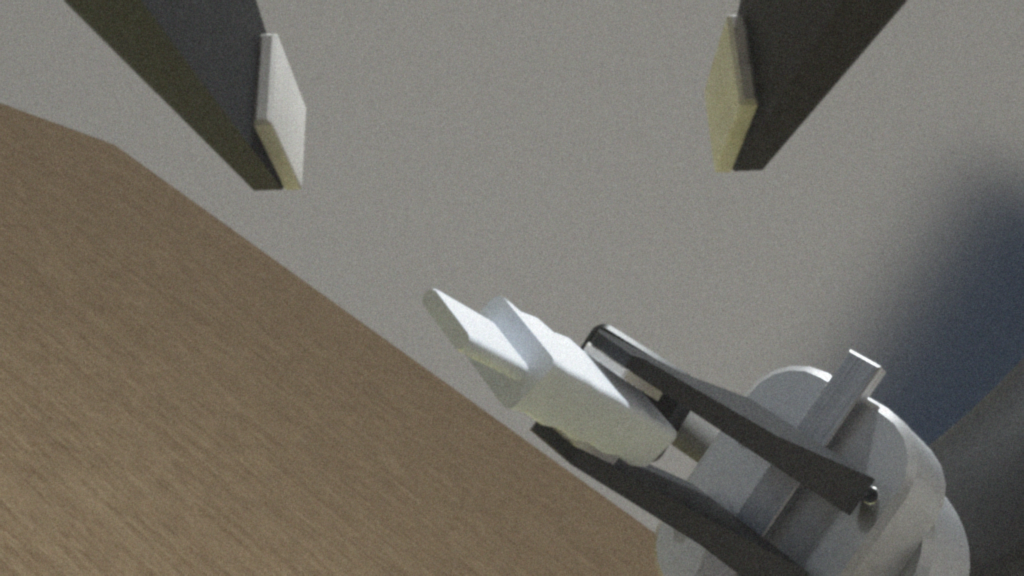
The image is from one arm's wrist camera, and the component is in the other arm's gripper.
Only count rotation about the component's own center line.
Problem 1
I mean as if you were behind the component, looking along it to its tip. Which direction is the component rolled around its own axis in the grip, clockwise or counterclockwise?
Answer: counterclockwise
